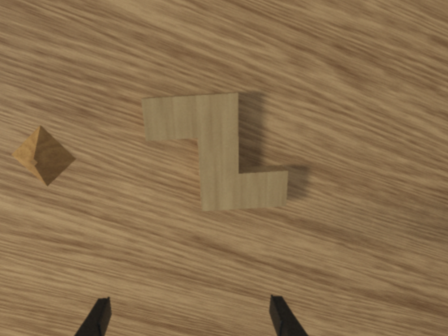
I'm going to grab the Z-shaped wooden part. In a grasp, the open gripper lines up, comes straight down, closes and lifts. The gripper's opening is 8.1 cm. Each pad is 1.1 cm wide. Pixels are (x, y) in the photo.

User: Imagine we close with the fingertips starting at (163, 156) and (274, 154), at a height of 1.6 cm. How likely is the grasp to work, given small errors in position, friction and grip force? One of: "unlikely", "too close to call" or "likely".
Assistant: too close to call
